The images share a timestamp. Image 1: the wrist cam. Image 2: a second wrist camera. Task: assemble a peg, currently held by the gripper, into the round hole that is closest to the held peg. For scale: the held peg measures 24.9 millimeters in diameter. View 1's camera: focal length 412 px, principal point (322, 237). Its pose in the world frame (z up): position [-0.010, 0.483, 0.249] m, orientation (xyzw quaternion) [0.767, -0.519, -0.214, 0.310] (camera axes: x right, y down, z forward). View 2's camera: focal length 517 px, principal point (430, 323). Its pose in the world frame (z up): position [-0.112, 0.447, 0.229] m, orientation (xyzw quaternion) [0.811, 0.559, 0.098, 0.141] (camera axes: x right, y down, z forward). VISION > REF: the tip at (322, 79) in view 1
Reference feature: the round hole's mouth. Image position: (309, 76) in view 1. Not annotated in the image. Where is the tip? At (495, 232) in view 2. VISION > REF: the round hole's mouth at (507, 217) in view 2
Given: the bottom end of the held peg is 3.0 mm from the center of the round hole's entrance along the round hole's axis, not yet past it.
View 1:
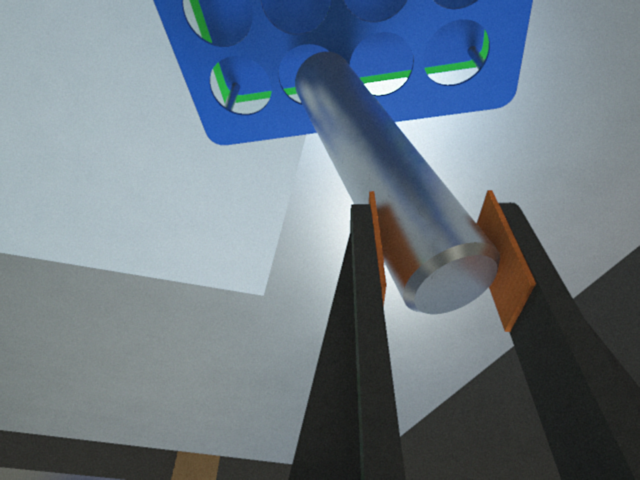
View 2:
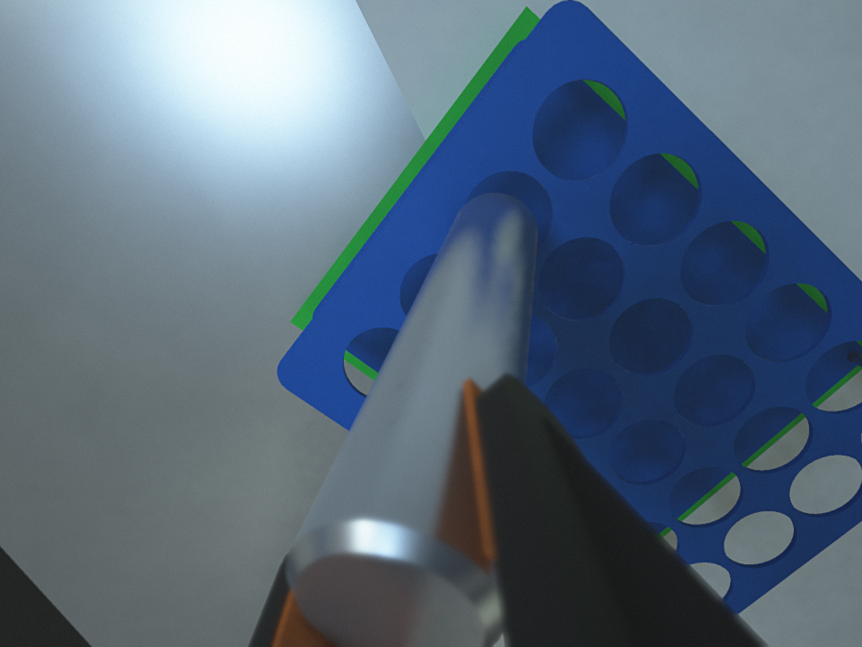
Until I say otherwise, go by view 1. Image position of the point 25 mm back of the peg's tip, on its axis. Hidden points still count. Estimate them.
(339, 106)

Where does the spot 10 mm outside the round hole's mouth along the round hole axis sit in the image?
(309, 86)

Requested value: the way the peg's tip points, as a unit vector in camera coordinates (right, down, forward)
[-0.27, -0.68, 0.69]

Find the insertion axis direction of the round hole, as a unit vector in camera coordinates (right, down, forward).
[0.01, -0.70, 0.72]

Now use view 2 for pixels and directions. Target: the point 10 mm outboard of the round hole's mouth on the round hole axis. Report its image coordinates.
(512, 223)

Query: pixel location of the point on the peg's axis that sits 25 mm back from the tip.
(485, 265)

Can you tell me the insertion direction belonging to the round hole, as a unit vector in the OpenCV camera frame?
[0.00, -0.34, 0.94]

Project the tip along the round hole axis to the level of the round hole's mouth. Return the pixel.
(494, 230)

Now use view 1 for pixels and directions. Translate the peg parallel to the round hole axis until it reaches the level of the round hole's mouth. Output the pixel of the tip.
(322, 76)

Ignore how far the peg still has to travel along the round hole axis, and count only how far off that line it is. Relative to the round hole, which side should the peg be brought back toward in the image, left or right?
Left

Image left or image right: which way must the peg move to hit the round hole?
Image left

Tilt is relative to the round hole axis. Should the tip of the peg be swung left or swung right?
It should be swung right.

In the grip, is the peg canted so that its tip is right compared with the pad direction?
no

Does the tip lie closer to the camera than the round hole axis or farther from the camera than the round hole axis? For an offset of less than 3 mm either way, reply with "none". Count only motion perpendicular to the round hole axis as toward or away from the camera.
none
